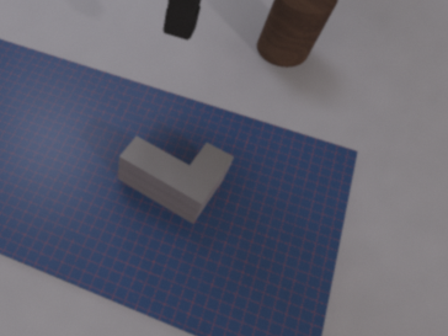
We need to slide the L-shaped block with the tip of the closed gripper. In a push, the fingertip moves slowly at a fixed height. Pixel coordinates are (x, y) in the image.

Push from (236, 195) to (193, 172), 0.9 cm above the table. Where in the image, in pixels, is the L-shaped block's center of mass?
(176, 178)

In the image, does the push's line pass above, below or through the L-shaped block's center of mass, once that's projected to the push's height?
Above it

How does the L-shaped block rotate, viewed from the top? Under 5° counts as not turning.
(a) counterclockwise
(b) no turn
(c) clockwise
a
